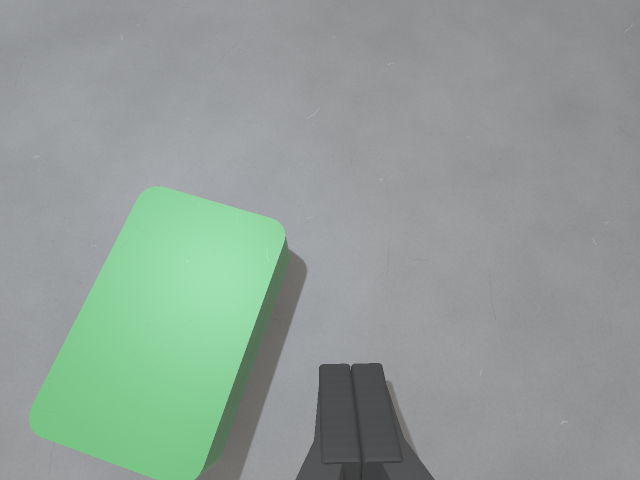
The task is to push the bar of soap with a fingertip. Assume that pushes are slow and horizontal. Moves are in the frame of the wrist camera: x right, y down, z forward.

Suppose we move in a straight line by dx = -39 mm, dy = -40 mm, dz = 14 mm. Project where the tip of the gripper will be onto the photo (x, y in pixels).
[235, 248]

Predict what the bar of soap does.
It slides, and turns counterclockwise by about 30° (seen from above).

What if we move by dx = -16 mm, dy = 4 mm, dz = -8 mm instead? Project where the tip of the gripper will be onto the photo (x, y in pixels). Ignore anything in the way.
[297, 401]
